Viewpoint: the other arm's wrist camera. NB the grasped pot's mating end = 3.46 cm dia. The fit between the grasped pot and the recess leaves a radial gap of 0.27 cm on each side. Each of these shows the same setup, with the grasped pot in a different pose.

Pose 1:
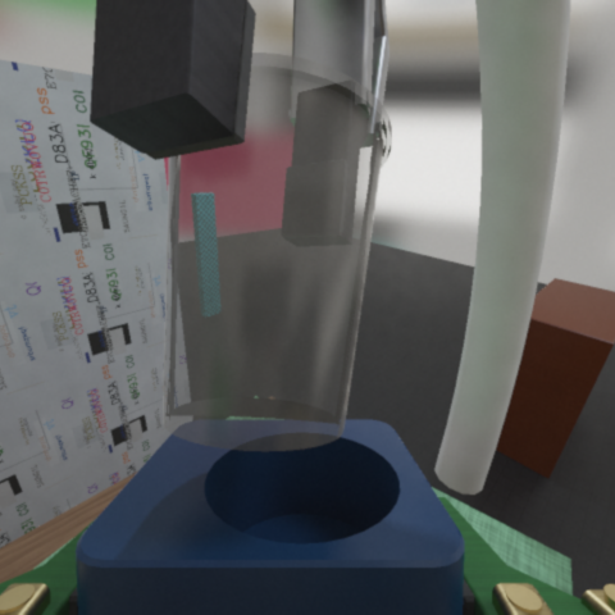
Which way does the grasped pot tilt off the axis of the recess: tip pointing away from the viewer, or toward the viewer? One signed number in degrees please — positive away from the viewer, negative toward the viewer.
-7
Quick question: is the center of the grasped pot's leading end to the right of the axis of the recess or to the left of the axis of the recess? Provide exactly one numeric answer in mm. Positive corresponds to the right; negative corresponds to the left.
-9.3
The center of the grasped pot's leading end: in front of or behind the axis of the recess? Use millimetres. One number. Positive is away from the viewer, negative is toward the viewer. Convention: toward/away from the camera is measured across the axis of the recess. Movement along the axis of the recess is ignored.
-3.2
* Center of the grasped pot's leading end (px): (256, 419)
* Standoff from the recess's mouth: 13.0 mm

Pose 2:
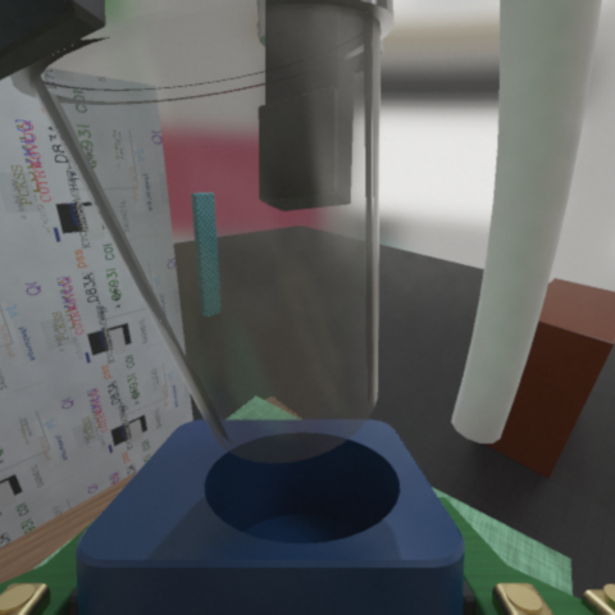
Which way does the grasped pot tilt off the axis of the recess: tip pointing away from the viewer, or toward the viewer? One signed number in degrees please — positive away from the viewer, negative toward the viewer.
23
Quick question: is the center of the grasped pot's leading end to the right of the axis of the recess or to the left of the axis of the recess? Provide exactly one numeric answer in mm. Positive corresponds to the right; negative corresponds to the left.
-2.2
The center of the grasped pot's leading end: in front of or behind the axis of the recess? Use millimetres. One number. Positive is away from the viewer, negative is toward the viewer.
-1.2
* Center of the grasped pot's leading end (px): (291, 390)
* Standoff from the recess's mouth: 18.1 mm

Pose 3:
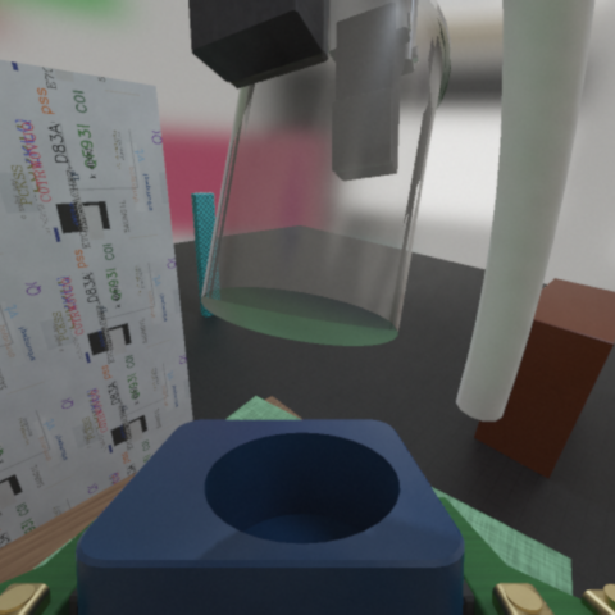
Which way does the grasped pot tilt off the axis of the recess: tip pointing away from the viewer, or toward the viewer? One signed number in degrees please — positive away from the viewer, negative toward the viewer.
-20
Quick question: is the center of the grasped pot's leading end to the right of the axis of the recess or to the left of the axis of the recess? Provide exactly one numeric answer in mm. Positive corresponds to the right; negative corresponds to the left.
-0.7
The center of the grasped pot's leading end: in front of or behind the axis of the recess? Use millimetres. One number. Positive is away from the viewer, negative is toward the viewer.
-9.0
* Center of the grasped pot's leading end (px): (298, 322)
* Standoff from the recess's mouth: 32.8 mm

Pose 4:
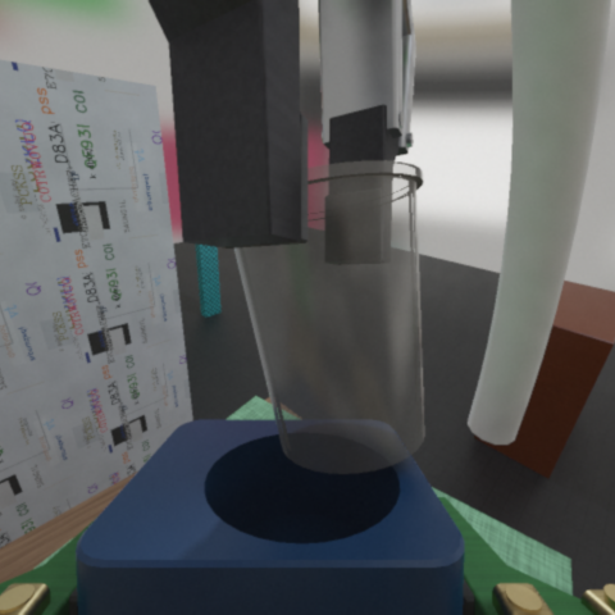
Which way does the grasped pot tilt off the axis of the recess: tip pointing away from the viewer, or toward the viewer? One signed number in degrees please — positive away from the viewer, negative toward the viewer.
3
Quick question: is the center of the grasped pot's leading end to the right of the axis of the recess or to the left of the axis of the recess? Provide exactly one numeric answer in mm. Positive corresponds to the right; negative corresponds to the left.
11.0
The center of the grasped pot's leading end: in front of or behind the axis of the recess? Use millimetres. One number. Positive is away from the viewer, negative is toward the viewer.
13.2
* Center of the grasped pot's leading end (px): (350, 431)
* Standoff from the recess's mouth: 3.5 mm
